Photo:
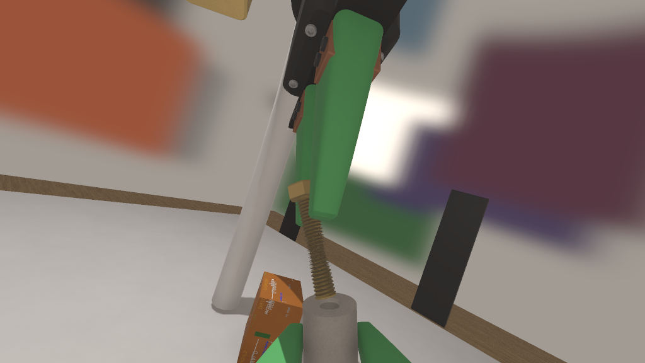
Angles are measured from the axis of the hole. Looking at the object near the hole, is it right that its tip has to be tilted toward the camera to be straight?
No

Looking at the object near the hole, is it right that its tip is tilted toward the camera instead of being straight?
Yes

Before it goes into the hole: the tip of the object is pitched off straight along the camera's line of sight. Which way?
Toward the lens

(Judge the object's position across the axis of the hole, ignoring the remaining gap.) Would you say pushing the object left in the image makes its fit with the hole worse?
Yes

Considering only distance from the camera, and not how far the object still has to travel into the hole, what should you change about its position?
Move it farther from the camera

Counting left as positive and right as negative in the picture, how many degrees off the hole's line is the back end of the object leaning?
11°
